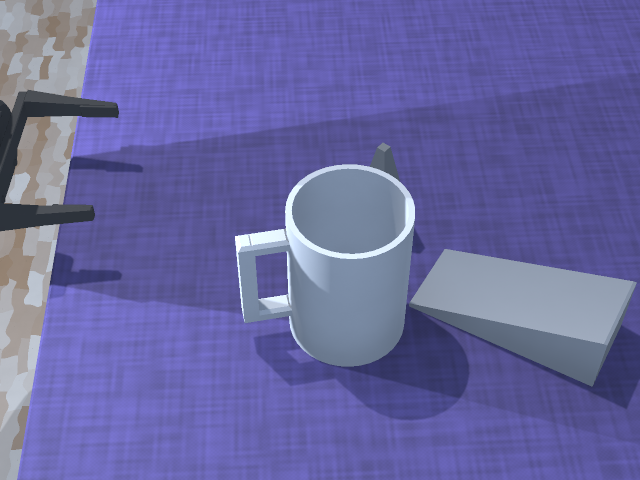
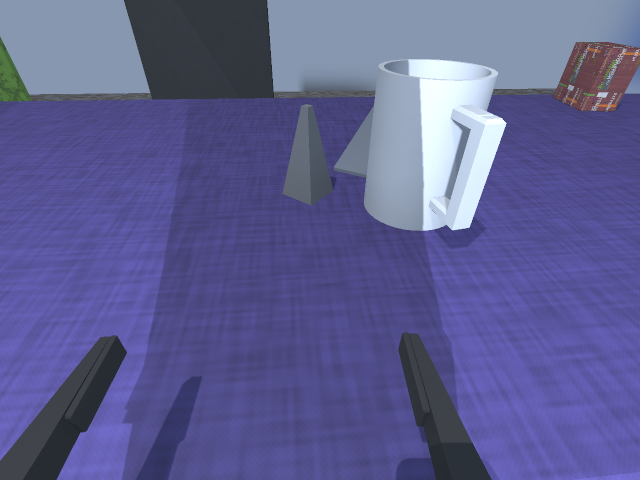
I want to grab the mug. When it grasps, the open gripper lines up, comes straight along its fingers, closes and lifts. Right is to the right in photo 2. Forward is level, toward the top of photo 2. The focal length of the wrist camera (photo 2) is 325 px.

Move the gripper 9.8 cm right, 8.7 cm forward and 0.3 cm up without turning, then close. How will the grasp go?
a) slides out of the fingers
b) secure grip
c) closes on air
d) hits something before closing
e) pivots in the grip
c

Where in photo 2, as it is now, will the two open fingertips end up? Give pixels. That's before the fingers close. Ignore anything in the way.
[386, 200] and [551, 200]

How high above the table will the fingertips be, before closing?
4.5 cm
